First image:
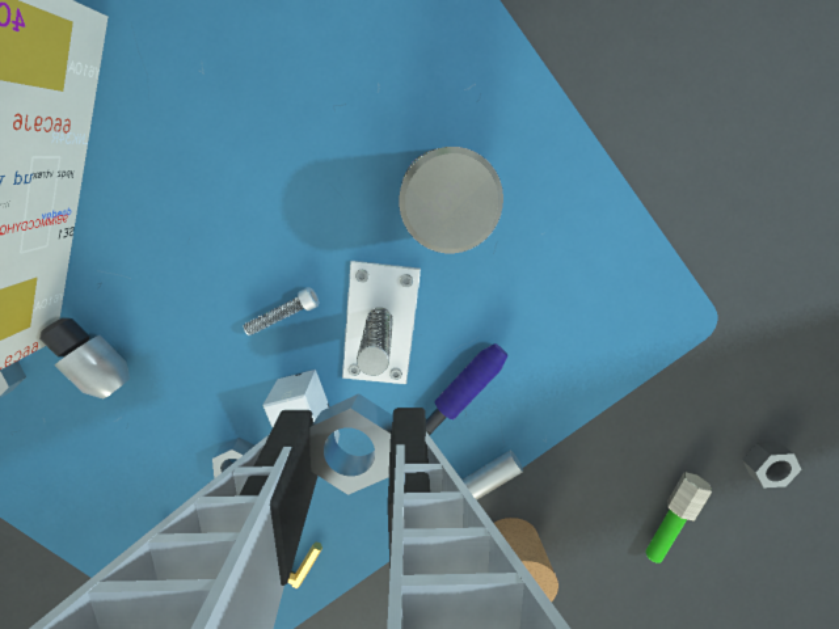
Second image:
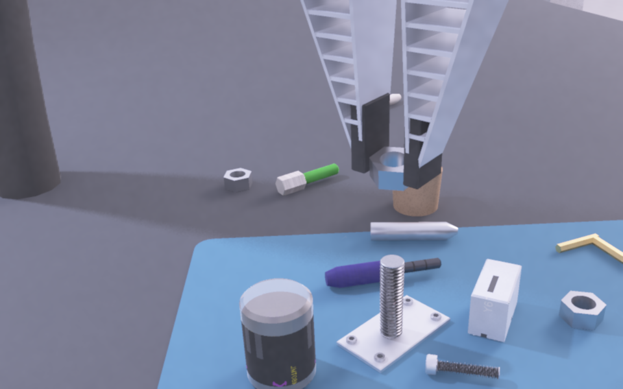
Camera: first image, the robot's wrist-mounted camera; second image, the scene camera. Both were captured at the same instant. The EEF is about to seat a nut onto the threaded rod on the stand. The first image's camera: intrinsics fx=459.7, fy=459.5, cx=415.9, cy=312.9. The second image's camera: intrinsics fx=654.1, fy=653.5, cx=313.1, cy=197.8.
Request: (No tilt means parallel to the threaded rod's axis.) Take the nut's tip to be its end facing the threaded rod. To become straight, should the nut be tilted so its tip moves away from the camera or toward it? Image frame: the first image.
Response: It should be tilted so its tip moves toward the camera.
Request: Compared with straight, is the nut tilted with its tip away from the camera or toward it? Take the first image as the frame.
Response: It's tilted with its tip away from the camera.
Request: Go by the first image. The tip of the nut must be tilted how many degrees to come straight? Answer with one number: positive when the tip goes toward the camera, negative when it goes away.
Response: +8°
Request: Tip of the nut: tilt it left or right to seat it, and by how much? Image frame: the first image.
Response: Left by 7°
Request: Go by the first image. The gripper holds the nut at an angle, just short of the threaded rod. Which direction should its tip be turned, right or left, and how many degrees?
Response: Left, 7 degrees
